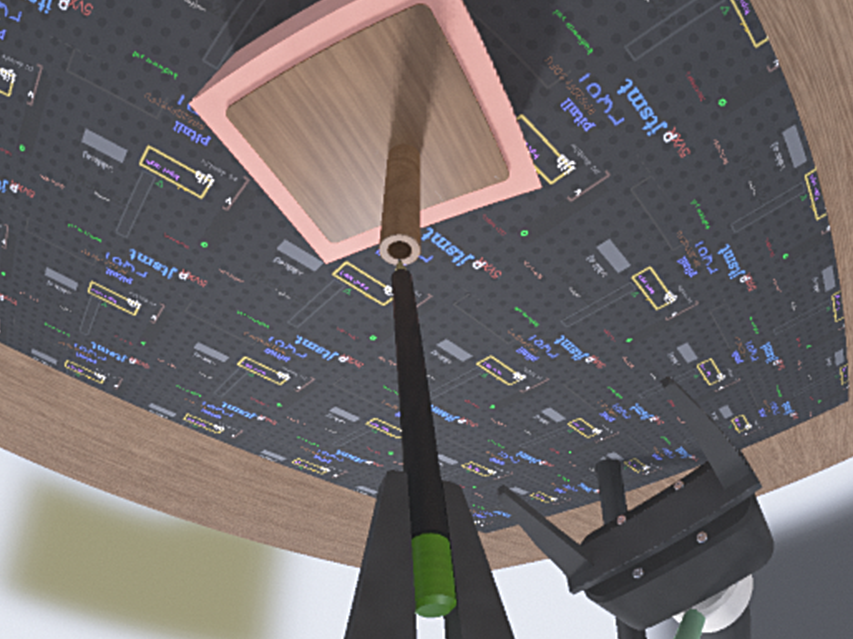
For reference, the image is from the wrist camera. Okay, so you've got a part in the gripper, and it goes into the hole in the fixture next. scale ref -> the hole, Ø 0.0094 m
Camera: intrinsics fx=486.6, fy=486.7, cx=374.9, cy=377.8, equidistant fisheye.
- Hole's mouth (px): (399, 250)
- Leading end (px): (399, 259)
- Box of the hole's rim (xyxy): [387, 241, 411, 259]
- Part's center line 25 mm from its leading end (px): (402, 288)
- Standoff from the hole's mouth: 6.1 mm
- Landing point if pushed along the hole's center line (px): (399, 249)

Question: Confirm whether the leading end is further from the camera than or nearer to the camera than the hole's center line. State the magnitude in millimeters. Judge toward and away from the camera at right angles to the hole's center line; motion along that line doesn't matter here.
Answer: 0.7 mm nearer

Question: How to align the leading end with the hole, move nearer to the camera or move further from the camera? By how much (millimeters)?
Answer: 0.7 mm further

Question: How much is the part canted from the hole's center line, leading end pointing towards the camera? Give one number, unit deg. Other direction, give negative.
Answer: -20

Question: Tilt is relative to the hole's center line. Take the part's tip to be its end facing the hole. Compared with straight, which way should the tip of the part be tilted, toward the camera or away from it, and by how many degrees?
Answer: Toward the camera, 20°

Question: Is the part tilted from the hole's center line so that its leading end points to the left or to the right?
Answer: Left
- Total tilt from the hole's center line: 20°
